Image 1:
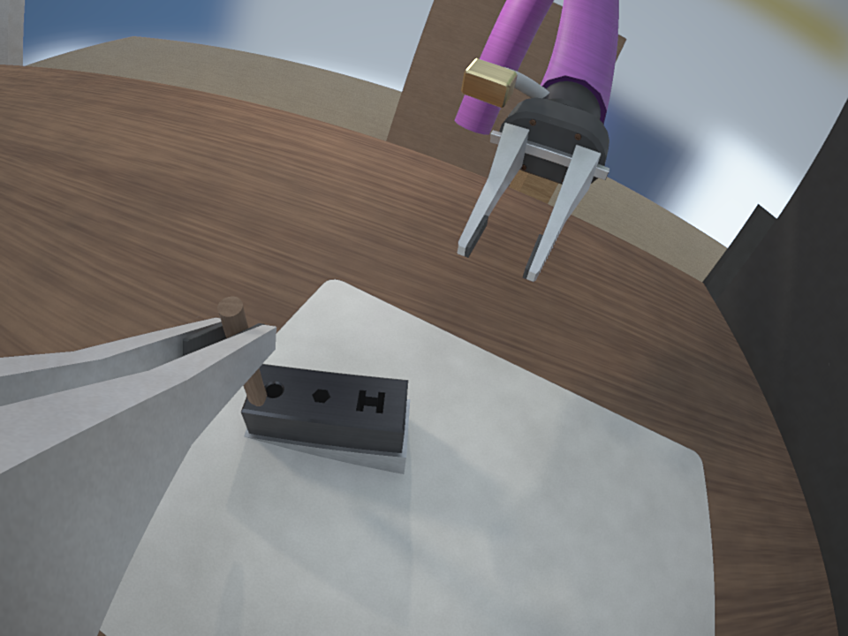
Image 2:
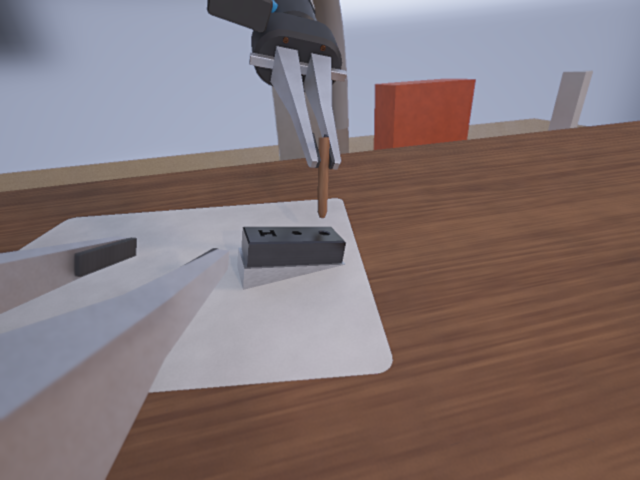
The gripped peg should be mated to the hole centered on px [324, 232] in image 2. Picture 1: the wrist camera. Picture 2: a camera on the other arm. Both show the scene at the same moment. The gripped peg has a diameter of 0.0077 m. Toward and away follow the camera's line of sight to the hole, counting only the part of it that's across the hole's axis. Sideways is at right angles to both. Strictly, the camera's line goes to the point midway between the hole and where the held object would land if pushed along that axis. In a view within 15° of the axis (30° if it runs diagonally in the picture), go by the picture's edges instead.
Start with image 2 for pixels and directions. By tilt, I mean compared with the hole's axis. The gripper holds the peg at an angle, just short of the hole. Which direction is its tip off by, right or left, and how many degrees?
Right, 7.3 degrees

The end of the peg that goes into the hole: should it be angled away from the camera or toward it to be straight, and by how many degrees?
Away from the camera, 6.2°

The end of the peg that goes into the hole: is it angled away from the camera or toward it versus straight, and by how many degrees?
Toward the camera, 6.2°

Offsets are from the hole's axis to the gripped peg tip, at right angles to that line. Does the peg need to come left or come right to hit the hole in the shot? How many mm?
Right, 3 mm

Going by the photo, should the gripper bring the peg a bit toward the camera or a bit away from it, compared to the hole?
A bit toward the camera, 12 mm.

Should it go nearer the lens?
Yes

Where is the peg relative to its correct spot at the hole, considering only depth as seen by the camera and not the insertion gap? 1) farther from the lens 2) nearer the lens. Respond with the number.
1
